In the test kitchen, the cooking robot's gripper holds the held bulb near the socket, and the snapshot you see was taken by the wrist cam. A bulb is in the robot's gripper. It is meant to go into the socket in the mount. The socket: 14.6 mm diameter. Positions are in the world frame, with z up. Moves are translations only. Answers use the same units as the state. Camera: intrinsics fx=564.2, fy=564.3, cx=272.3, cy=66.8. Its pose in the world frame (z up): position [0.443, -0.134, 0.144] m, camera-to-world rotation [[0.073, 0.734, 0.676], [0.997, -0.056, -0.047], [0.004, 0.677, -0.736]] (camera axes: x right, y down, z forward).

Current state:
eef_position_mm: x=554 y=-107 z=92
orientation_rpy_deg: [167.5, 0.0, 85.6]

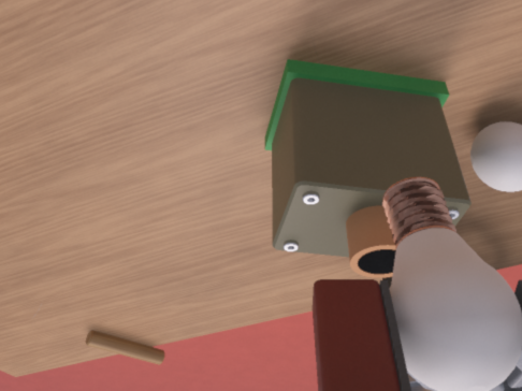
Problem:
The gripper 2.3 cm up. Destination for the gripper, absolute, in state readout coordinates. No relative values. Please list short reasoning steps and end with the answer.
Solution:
Now at x=554 y=-107 z=92
Move by x=0 y=0 z=23
x: 554 + 0 = 554
y: -107 + 0 = -107
z: 92 + 23 = 115
So: x=554 y=-107 z=115

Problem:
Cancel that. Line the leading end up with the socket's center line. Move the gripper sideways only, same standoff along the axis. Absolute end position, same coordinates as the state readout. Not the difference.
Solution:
x=594 y=-111 z=92
